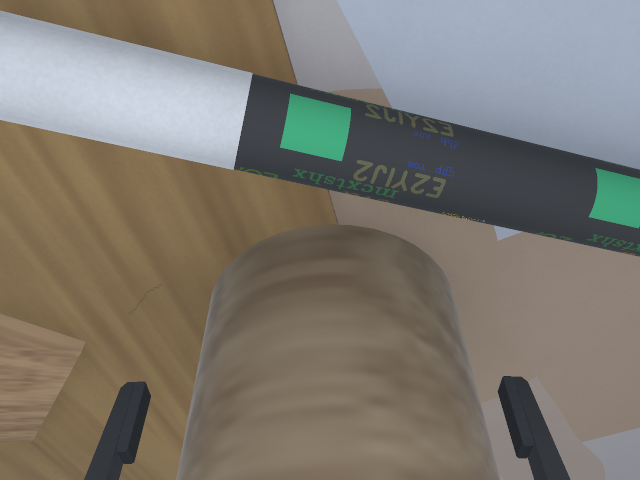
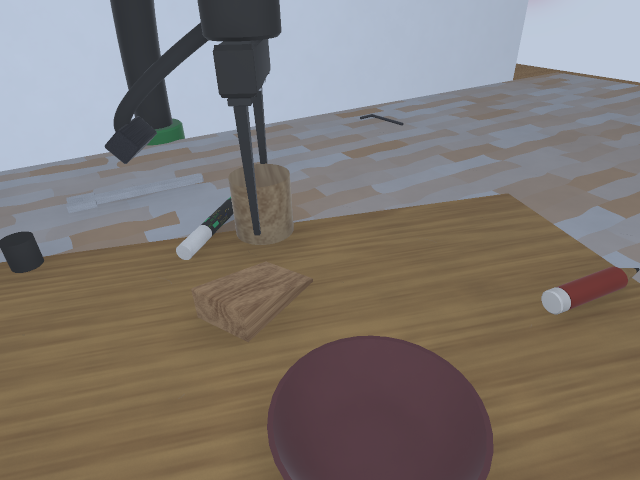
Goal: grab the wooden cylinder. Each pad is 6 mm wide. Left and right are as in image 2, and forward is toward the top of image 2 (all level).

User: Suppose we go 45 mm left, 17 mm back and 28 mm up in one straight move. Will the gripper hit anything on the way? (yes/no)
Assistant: no
